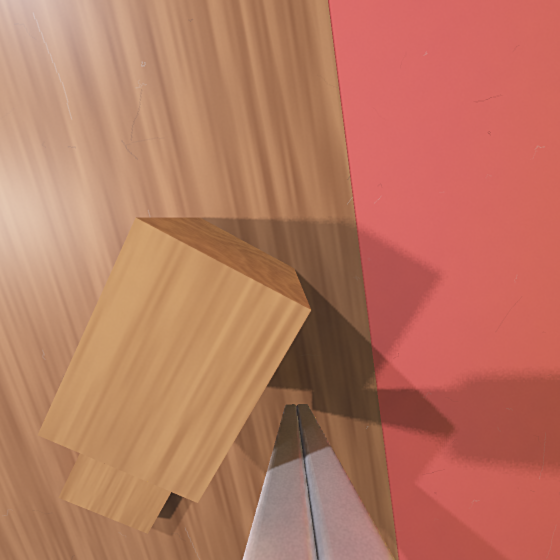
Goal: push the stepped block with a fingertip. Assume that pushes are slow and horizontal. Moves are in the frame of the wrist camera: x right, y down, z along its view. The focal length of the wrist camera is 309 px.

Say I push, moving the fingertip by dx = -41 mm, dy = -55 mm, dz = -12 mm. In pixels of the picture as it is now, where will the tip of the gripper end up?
(208, 303)

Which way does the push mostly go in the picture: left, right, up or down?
up

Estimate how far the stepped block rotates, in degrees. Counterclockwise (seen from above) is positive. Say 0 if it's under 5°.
23
